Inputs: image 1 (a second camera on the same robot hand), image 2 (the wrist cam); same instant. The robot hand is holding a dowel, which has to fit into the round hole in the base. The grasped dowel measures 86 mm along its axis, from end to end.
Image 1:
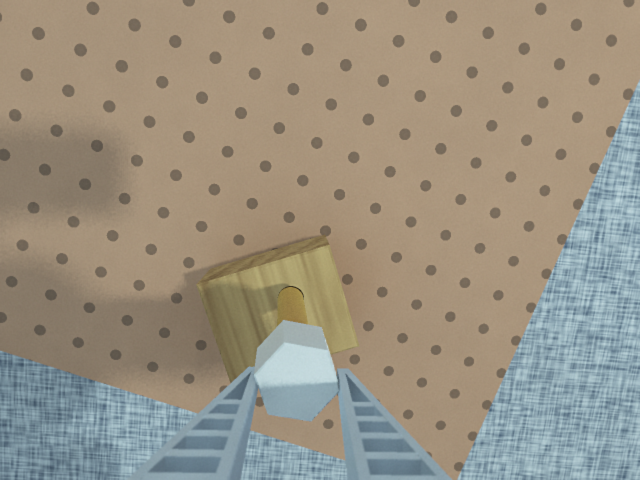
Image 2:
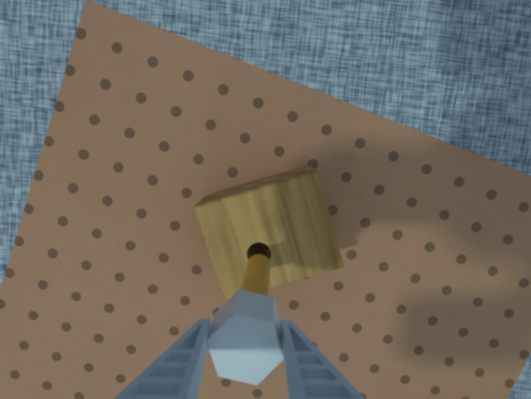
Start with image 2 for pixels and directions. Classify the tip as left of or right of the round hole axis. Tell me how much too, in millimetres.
0.2 mm right

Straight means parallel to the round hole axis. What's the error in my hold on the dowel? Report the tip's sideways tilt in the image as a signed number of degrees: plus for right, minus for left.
2°

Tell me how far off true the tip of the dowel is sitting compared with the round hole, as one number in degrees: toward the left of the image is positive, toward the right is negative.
-2°

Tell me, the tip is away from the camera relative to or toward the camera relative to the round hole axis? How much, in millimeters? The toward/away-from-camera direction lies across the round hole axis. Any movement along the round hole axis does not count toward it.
2.8 mm away

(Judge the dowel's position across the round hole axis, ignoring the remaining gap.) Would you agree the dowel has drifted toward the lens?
No
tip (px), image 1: (290, 299)
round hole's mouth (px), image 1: (290, 298)
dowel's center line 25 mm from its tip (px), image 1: (291, 316)
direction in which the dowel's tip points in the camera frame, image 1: [-0.09, -0.15, 0.99]
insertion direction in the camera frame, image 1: [-0.05, -0.15, 0.99]
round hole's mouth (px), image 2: (259, 254)
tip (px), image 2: (258, 265)
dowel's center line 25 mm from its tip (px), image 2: (256, 282)
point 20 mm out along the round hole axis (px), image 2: (258, 265)
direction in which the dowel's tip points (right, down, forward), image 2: [0.03, -0.15, 0.99]
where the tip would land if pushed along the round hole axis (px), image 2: (259, 259)
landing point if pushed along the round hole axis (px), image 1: (290, 293)

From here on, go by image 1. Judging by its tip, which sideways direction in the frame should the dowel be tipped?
Right

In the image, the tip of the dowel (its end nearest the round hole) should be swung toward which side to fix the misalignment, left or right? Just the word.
right
